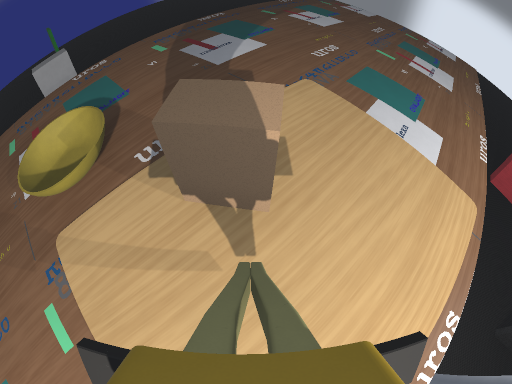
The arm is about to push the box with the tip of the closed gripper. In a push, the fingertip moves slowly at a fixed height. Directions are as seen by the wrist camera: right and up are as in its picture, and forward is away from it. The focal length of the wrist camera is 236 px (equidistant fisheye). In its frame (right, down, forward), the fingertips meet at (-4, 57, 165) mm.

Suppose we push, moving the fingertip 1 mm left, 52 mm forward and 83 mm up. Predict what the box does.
It slides, and turns counterclockwise by about 35° (seen from above).

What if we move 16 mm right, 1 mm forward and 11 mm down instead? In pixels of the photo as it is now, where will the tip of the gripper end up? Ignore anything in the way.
(272, 283)

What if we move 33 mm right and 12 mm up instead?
(296, 254)
